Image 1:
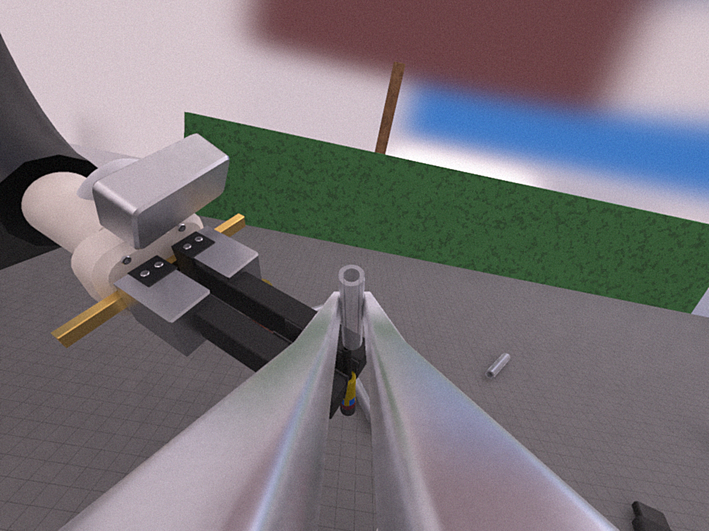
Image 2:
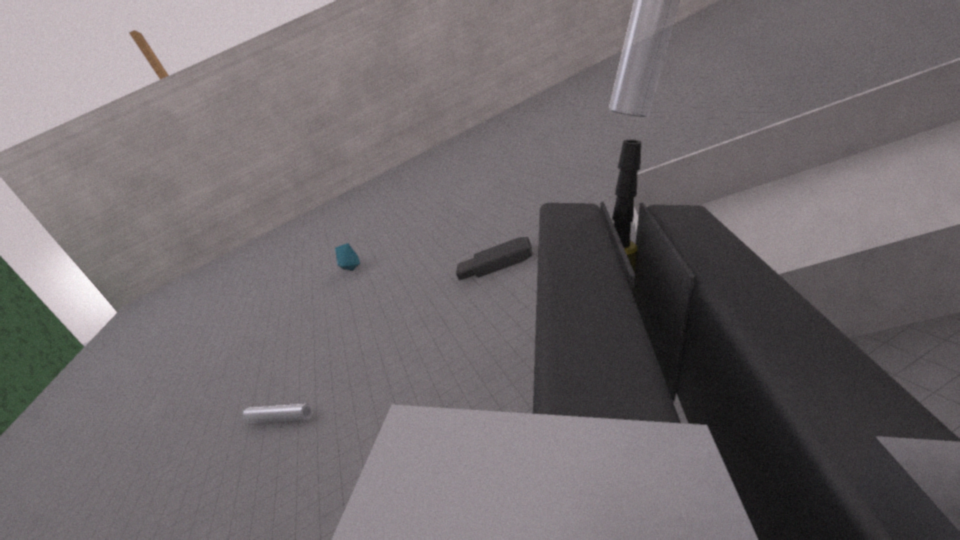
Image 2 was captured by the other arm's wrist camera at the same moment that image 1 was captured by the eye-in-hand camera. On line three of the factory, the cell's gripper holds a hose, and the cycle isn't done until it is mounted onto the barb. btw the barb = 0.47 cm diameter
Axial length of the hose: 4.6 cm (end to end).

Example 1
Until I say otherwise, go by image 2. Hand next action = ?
Swing the hose's rear end 8 degrees to the left and 6 degrees toward the viewer, pivoting on its leading end. Move the hose 1.4 mm to the right and 2.0 mm toward the viewer. Then guide it straight on.
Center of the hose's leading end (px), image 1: (352, 341)
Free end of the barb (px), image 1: (346, 348)
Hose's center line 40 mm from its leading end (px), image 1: (351, 286)
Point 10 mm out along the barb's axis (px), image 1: (346, 333)
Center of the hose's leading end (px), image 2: (628, 113)
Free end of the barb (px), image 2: (632, 141)
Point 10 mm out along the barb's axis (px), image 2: (638, 90)
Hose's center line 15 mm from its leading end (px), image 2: (648, 33)
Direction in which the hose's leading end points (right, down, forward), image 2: [-0.14, 0.90, 0.41]
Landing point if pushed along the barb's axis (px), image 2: (625, 138)
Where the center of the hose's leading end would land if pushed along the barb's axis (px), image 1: (352, 348)
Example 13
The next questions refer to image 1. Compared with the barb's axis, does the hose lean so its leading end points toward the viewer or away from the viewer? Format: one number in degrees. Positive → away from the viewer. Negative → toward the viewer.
10
